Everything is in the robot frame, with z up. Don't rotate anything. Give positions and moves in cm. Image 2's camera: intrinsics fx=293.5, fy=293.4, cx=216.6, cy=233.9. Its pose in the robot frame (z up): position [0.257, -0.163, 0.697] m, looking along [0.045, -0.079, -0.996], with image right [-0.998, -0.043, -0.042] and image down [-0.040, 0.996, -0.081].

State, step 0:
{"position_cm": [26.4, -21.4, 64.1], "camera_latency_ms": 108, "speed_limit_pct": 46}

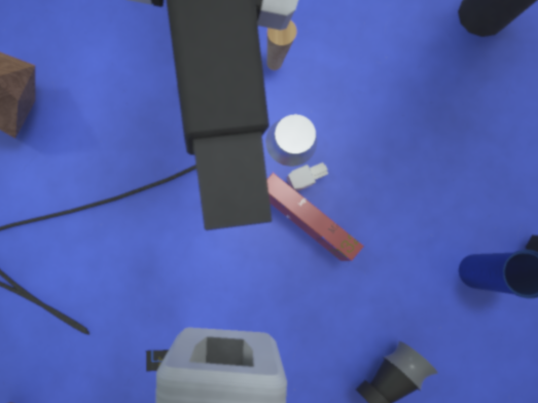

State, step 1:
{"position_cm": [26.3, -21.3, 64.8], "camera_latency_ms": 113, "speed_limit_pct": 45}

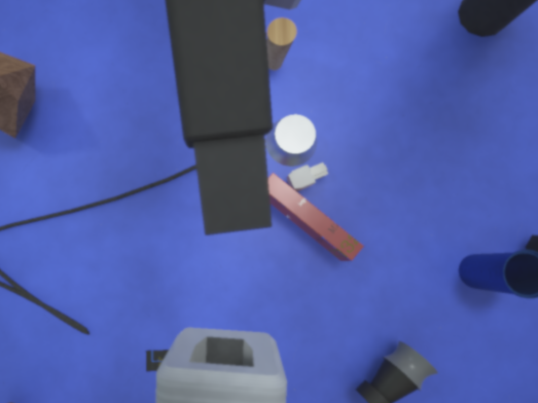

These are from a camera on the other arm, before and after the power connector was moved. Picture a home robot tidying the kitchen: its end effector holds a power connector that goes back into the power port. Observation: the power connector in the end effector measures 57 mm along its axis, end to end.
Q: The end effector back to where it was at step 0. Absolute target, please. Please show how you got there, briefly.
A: Now at [26.3, -21.3, 64.8]
Move by [0.1, -0.1, -0.7]
x: 26.3 + 0.1 = 26.4
y: -21.3 - 0.1 = -21.4
z: 64.8 - 0.7 = 64.1
Final answer: [26.4, -21.4, 64.1]
